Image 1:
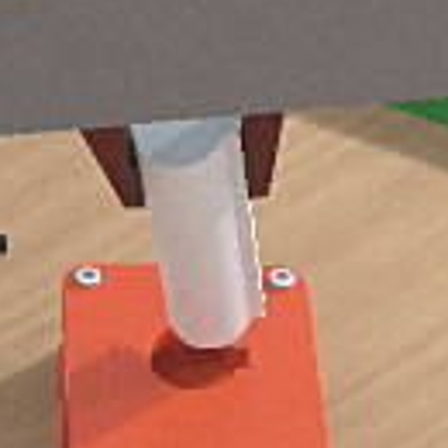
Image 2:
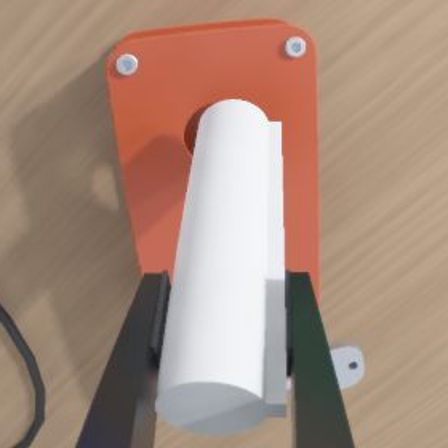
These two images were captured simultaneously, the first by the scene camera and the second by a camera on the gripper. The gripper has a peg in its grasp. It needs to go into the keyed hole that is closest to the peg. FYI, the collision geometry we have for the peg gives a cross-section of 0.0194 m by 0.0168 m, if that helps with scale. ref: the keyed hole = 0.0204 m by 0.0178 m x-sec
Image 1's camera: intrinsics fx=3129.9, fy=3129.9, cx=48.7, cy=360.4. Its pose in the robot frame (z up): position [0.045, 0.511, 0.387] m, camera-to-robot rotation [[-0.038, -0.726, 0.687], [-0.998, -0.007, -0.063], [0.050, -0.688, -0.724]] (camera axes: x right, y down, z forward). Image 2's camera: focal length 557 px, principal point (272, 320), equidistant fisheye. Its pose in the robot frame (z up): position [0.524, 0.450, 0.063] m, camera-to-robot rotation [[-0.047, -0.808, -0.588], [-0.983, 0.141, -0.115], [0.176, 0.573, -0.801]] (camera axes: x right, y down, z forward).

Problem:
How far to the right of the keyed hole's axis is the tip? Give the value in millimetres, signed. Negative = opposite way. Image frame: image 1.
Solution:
2.5
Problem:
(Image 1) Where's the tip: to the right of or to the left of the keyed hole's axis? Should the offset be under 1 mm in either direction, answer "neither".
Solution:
right
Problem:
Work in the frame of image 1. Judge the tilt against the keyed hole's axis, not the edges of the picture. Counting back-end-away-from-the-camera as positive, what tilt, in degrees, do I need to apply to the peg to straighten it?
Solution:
18 degrees
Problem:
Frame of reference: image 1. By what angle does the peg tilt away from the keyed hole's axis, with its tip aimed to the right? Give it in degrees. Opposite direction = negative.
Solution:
8
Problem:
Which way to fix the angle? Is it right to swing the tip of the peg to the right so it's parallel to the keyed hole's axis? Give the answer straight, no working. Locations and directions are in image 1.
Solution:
no
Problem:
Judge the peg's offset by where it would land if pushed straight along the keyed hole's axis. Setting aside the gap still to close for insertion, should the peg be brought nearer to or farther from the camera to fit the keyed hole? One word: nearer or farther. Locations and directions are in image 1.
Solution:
nearer
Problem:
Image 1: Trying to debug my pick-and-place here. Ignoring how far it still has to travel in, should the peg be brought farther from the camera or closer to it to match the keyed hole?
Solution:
Closer
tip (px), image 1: (209, 312)
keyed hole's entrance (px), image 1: (192, 356)
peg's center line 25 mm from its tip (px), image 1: (199, 253)
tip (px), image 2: (234, 129)
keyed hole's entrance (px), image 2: (218, 137)
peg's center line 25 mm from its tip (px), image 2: (227, 196)
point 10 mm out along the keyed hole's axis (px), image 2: (222, 149)
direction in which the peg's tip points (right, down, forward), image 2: [0.00, -0.79, 0.61]
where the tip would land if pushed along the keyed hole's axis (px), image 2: (230, 120)
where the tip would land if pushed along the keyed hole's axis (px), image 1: (206, 342)
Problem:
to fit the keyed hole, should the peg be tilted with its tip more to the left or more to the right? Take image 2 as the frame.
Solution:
left
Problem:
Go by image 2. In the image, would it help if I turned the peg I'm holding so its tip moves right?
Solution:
No
